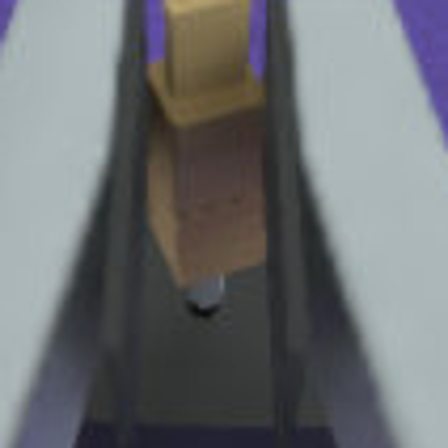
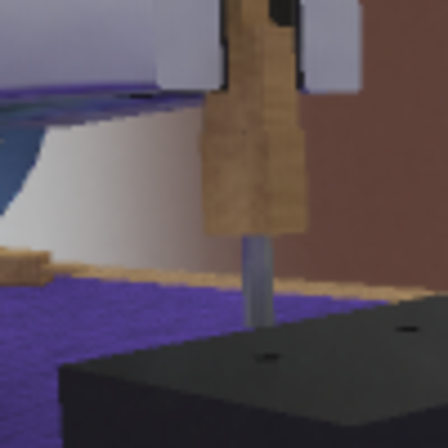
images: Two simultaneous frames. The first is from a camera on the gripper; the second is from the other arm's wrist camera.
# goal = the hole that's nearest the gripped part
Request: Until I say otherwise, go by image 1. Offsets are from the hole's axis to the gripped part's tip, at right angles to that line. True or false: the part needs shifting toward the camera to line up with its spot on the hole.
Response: False
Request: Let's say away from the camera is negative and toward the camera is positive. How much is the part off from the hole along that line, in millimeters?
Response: +1.2 mm
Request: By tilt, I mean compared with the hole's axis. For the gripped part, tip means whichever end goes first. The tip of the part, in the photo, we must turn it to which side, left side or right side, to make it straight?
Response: left
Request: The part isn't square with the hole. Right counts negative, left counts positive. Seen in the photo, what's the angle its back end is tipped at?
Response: 3°
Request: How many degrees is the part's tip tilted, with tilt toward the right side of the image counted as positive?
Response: 3°
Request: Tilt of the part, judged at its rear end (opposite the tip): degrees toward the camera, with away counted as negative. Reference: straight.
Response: 5°
